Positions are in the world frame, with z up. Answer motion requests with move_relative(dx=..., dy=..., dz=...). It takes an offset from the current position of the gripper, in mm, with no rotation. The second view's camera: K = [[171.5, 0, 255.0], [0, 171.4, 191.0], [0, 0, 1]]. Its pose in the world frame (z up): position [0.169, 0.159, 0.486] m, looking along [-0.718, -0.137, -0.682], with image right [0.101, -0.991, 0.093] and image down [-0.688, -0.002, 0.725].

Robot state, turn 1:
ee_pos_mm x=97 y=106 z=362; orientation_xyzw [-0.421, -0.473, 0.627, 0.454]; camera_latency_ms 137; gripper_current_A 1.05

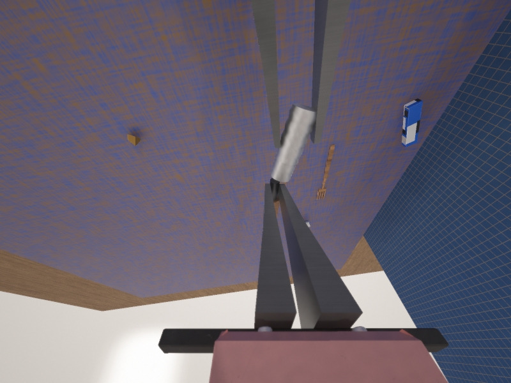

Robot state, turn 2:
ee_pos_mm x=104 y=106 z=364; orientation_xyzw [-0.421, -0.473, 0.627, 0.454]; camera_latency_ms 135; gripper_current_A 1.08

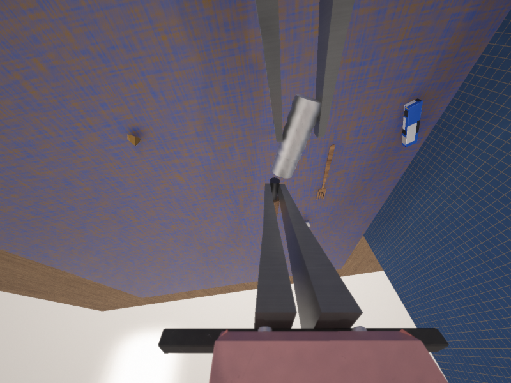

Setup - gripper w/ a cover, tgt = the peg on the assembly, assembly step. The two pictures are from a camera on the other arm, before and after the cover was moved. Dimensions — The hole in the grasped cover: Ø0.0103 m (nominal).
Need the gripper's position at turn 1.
x=97 y=106 z=362
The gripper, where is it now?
x=104 y=106 z=364
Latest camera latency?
135 ms
